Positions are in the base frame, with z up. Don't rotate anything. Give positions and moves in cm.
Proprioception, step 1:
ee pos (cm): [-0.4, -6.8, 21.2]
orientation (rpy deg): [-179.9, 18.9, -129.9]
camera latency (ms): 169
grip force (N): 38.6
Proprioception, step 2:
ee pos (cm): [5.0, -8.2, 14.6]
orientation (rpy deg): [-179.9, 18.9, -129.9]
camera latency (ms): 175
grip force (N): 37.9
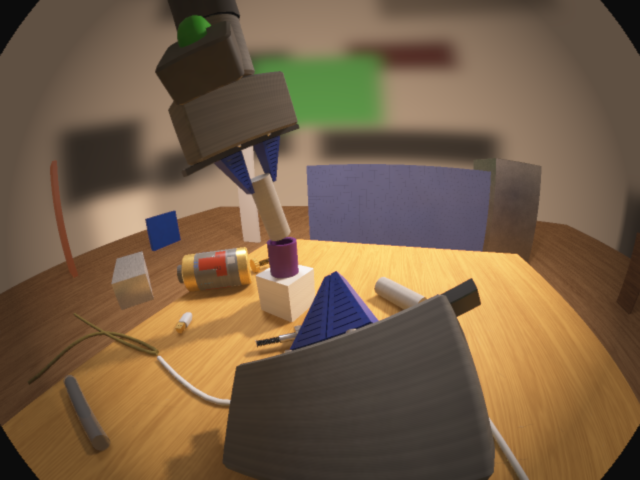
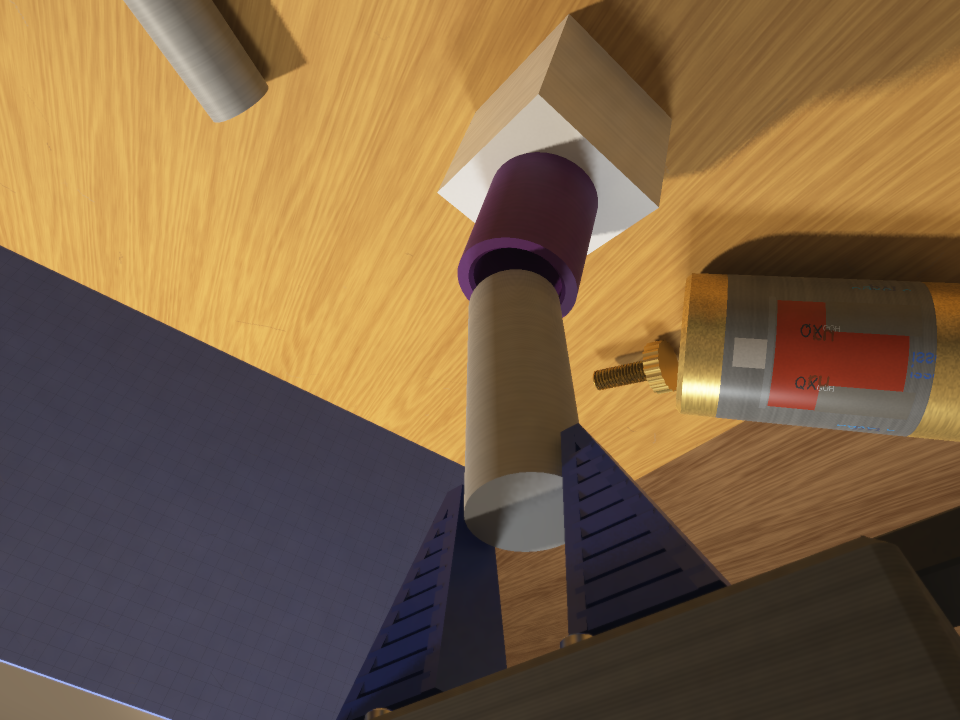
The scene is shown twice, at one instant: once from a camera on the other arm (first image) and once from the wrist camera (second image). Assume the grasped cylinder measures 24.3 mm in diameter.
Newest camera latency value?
175 ms

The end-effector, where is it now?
[5.0, -8.2, 14.6]

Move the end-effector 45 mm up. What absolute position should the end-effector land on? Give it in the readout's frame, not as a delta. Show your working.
Now at [5.0, -8.2, 14.6]
Move by [0.0, 0.0, 4.5]
x: 5.0 + 0.0 = 5.0
y: -8.2 + 0.0 = -8.2
z: 14.6 + 4.5 = 19.1
Answer: [5.0, -8.2, 19.1]
